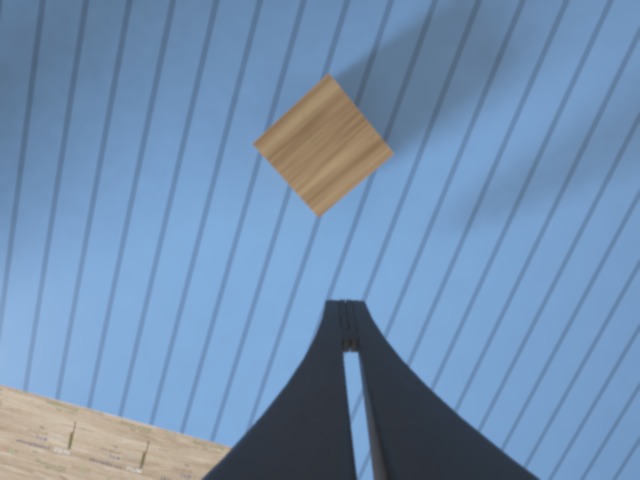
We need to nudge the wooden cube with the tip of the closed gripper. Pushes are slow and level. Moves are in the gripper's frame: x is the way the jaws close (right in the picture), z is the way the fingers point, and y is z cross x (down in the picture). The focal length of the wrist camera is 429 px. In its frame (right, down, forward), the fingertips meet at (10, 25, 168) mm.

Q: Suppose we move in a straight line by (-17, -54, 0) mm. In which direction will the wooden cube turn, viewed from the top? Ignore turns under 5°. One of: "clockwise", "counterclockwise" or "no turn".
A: clockwise

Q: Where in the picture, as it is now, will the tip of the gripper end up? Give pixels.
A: (303, 163)

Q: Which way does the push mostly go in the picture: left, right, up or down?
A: up

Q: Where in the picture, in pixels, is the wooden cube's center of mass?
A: (323, 145)

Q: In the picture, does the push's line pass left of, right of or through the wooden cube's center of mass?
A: Left of it
